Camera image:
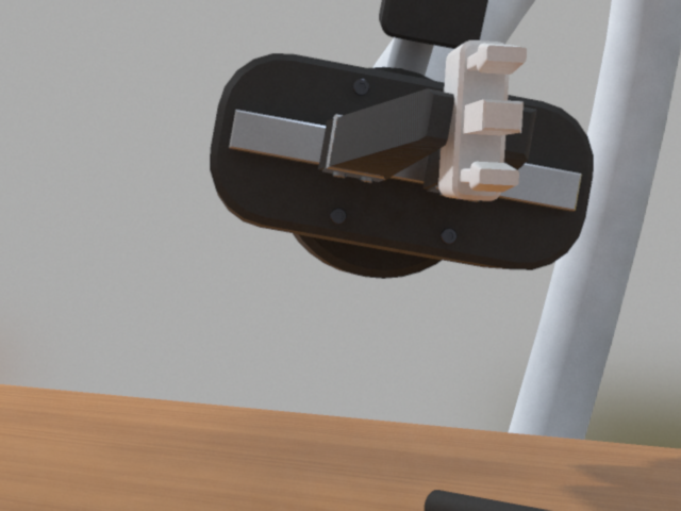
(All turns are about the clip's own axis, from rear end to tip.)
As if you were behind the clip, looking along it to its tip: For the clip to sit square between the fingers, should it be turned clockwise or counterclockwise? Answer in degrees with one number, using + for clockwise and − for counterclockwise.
-7
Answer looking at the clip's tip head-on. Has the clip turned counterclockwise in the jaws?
yes
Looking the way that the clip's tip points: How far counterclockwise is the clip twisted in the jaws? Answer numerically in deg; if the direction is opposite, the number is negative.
-7
